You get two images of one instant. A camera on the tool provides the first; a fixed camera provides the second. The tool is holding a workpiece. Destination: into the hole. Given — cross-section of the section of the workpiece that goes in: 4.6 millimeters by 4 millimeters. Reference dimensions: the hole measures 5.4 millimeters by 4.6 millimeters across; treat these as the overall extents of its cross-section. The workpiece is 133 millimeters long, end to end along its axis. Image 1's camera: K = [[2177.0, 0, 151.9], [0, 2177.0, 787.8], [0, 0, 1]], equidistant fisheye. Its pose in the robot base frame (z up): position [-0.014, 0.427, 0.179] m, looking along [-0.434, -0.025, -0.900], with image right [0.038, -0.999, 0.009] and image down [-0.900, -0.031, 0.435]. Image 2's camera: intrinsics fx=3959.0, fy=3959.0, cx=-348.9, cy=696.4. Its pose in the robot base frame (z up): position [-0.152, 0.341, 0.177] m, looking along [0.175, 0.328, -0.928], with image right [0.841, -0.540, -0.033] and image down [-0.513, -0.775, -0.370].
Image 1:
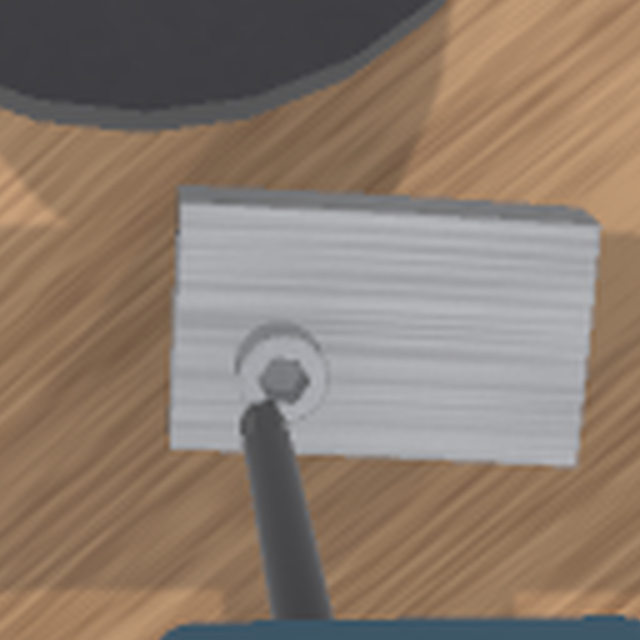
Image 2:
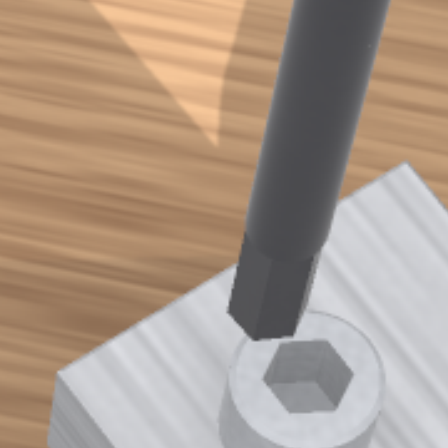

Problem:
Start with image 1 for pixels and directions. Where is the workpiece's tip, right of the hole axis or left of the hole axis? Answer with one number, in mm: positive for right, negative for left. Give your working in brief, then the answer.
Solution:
Tip at [262, 420], hole at [283, 381]
Gap along the axis ≈ 6.9 mm
Pushed straight in, it lands at [258, 401]
Its miss has a component of 28.9 px left
Scale that way ≈ 10.04 px/mm
Offset = 28.9 / 10.04 = 2.9 mm
So: -2.9

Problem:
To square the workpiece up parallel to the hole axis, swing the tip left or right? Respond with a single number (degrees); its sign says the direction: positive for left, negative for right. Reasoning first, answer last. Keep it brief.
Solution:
Tip at [262, 420]
50 mm back along its center line: [299, 604]
If it were straight, that would be at [299, 604]
The difference has a component of 0.0 px left
At about 13.27 px/mm, that's 0.0 / 13.27 = 0.0 mm
Its back end leans asin(0.0 / 50) = 0° that way
So: 0

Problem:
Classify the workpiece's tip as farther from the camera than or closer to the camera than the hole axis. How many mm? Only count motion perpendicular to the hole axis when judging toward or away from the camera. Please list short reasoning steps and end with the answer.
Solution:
Image 1: tip at [262, 420], hole at [283, 381]
Image 2: tip at [266, 309], hole at [308, 376]
Let g be the gap along the axis, d the offset away from image 1's camera, and s the offset to the right in image 1
s ≈ -2.9 mm
In image 1 it looks 3.2 mm out along the axis: 0.27 g + 0.96 d + 0.02 s = 3.2
In image 2 it looks 3.1 mm out along the axis: 0.46 g - 0.81 d - 0.37 s = 3.1
Solving: g = 6.9 mm, d = 1.4 mm
So: Farther, 1.4 mm

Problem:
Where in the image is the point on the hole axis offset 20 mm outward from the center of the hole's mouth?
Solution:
[298, 438]

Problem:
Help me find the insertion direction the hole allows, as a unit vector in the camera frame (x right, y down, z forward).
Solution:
[-0.01, -0.43, 0.90]

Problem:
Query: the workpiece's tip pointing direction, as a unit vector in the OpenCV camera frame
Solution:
[-0.01, -0.43, 0.90]

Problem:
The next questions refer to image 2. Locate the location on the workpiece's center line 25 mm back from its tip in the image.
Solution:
[321, 82]

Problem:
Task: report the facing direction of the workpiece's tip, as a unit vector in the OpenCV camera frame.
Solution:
[0.03, 0.37, 0.93]

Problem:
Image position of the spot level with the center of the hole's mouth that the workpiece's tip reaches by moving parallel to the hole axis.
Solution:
[253, 364]

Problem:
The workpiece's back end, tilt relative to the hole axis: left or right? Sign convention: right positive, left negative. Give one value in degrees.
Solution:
0
